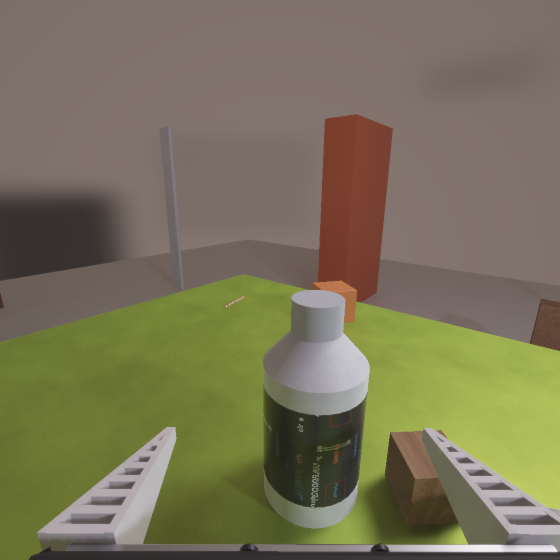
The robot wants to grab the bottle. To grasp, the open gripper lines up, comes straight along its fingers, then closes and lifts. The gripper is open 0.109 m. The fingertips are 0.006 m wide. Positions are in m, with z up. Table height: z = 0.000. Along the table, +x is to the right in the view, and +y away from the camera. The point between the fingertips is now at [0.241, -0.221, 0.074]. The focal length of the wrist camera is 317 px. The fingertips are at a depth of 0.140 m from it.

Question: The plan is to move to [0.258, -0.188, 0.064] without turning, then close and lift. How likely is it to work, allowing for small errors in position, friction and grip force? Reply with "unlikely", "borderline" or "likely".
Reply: likely

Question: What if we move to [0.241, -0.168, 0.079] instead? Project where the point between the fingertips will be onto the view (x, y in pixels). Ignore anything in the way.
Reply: [294, 360]

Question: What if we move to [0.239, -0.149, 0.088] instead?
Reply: [290, 332]

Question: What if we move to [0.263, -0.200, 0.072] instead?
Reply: [341, 405]

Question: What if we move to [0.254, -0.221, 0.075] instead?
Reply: [330, 431]

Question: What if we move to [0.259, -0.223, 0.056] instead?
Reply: [339, 471]

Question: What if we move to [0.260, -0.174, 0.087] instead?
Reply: [329, 354]

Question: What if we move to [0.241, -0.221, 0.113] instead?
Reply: [301, 355]

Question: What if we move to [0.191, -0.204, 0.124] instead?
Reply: [188, 312]
